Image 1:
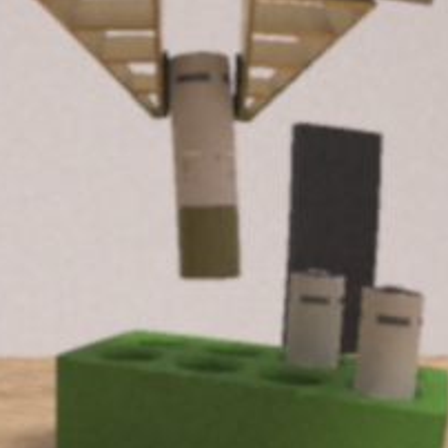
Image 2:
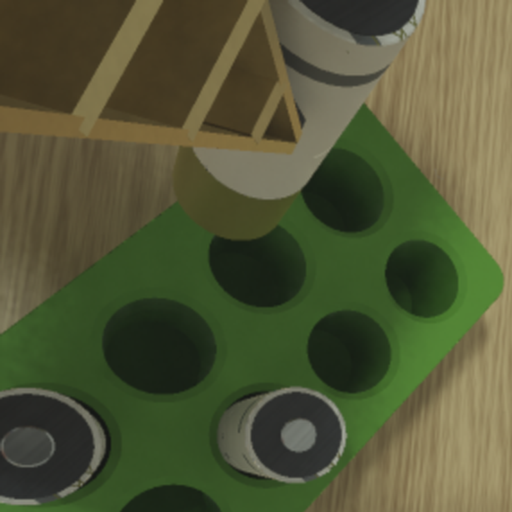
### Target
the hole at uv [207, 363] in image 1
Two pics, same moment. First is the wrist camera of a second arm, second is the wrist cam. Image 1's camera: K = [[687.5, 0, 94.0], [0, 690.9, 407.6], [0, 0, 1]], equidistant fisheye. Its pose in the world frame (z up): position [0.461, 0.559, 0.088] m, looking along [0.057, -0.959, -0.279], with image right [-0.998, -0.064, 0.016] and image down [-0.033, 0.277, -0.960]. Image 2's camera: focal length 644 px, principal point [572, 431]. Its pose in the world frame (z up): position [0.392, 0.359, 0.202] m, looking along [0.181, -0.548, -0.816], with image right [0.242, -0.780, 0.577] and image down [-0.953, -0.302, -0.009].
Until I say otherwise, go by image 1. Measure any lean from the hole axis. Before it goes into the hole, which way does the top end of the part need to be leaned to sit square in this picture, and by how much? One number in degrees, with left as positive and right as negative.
-5°
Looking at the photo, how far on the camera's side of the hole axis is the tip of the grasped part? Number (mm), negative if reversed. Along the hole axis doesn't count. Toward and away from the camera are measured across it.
10.9
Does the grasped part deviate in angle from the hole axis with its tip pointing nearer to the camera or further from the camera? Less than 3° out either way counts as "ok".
ok
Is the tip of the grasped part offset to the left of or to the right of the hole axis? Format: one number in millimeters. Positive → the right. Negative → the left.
-0.6
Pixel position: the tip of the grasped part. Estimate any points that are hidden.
[210, 277]
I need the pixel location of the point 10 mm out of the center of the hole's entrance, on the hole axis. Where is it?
[209, 332]
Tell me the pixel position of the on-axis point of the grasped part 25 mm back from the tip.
[206, 192]
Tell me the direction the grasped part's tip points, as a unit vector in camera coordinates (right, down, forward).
[0.06, 0.96, 0.26]
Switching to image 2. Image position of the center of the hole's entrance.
[260, 260]
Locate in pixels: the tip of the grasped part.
[230, 191]
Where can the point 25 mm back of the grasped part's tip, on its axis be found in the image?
[260, 129]
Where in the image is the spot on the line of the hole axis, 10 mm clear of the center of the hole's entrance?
[269, 250]
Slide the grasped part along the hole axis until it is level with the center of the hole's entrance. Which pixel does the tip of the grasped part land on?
[212, 231]
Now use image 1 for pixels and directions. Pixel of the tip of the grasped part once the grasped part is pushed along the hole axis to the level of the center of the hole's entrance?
[205, 371]
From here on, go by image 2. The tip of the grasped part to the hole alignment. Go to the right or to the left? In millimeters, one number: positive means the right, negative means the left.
9.7
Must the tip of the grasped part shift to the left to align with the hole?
no
